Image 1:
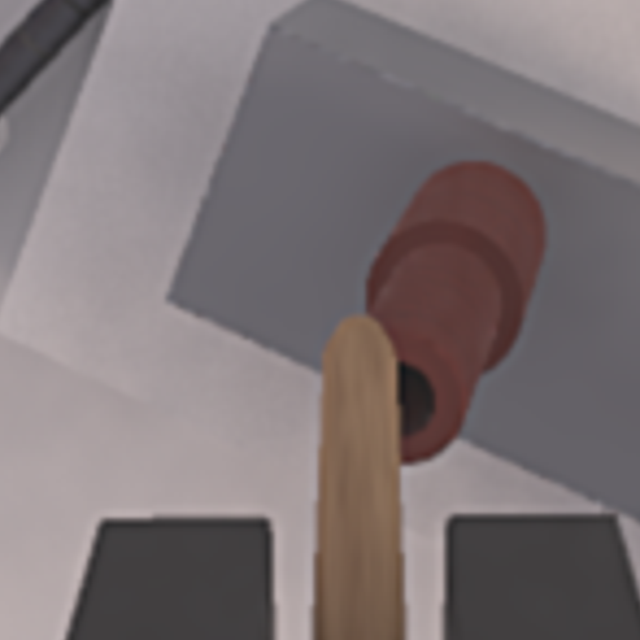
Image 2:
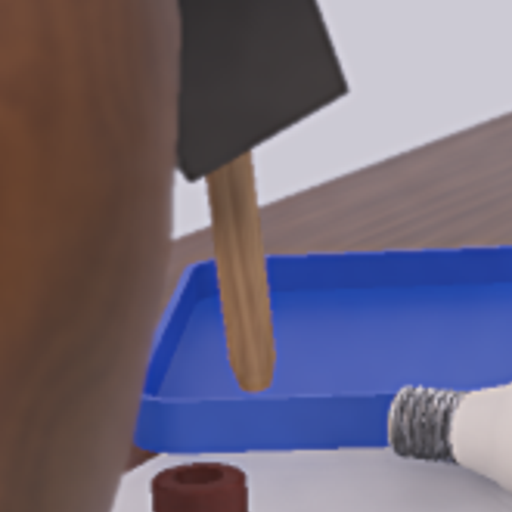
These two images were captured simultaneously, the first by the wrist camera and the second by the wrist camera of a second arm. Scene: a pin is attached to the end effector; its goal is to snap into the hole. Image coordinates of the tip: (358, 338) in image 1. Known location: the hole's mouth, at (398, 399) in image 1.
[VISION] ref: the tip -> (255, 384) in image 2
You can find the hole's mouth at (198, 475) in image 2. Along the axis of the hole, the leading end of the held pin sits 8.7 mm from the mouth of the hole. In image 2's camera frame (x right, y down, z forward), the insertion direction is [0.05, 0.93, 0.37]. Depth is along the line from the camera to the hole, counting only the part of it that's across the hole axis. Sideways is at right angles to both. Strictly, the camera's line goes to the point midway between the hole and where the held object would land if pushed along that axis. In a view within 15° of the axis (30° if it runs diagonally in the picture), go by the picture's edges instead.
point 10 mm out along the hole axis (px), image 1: (373, 454)
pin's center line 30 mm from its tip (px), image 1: (359, 614)
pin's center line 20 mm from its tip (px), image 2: (234, 212)
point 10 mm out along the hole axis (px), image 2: (191, 385)
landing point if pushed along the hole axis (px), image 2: (260, 461)
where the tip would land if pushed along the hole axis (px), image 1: (382, 297)
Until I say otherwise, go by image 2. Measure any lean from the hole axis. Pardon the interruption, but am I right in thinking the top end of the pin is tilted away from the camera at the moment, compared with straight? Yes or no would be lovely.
No
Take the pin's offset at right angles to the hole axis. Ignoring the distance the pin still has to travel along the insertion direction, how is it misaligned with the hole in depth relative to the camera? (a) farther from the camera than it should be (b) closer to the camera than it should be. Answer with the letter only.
a
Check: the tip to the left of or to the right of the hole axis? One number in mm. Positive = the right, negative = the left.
+7
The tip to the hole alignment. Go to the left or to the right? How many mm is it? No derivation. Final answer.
left, 7 mm
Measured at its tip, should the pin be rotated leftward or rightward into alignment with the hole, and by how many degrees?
Leftward, 3°
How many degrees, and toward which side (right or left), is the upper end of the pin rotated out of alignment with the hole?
3° to the left
